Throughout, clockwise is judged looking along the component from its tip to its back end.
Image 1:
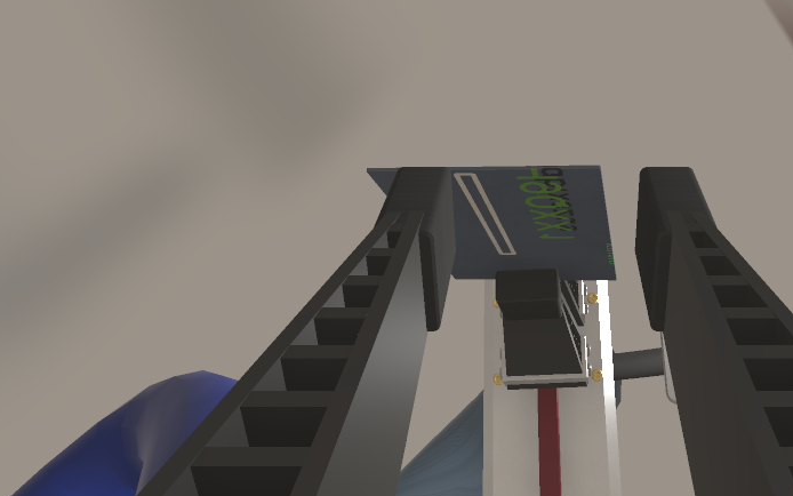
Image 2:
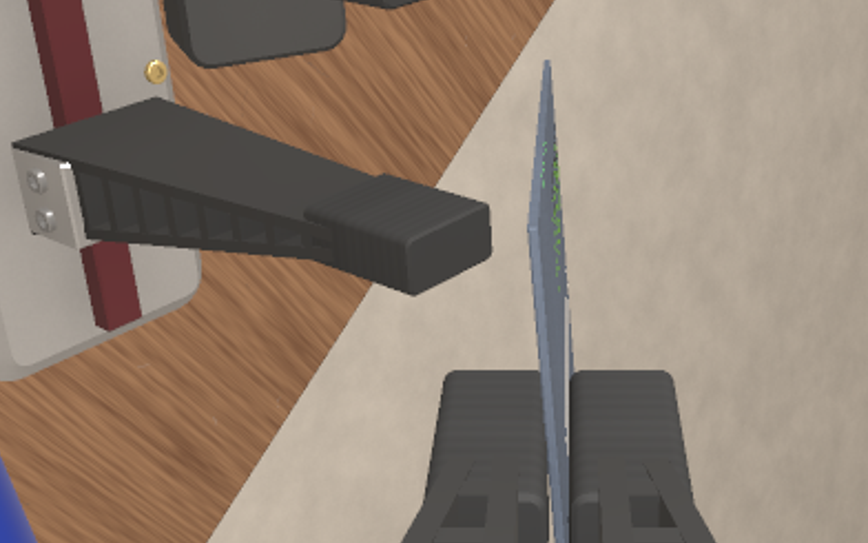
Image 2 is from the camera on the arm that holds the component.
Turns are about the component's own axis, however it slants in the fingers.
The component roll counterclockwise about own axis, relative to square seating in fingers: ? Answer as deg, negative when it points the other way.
-4
